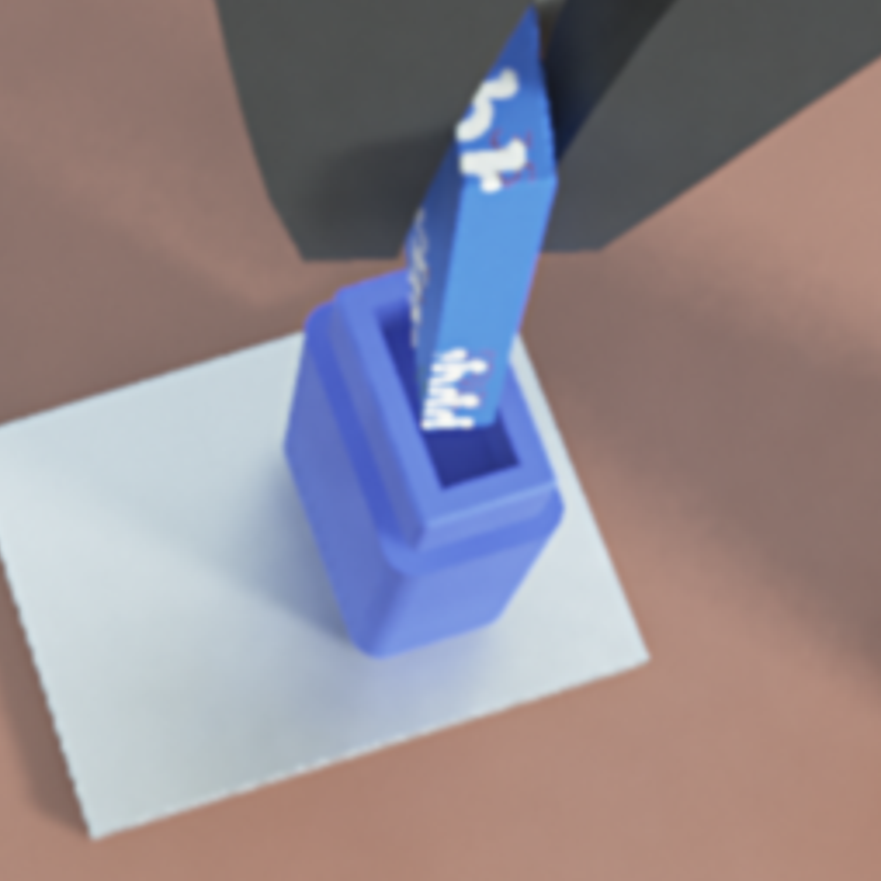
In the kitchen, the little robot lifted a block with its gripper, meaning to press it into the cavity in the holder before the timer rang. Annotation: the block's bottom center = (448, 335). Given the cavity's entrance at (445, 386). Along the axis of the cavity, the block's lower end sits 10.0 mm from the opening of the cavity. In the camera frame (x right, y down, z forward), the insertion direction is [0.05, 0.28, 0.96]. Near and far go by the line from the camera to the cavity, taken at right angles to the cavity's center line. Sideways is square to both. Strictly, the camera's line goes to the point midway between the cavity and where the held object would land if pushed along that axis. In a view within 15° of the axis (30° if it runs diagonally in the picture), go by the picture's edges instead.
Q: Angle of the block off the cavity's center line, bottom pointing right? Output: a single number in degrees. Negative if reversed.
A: 4
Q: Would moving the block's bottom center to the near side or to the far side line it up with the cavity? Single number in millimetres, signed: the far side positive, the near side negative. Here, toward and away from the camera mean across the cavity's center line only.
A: 0
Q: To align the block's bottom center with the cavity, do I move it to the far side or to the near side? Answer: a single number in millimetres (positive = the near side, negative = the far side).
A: 0
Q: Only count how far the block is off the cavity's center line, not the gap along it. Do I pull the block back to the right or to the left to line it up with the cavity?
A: right
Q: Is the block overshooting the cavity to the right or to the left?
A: left
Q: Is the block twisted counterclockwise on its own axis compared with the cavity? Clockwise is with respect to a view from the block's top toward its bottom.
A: No
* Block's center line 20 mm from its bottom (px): (468, 229)
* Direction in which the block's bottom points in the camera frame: [0.11, 0.30, 0.95]
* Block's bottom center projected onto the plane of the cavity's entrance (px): (432, 378)
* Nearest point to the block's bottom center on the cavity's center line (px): (462, 343)
